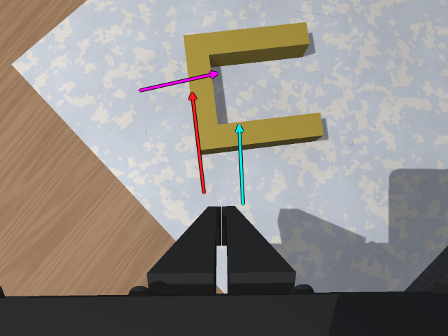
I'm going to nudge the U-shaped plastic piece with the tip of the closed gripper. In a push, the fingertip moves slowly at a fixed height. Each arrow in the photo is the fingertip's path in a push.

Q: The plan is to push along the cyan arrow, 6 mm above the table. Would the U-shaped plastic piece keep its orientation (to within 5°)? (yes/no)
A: yes
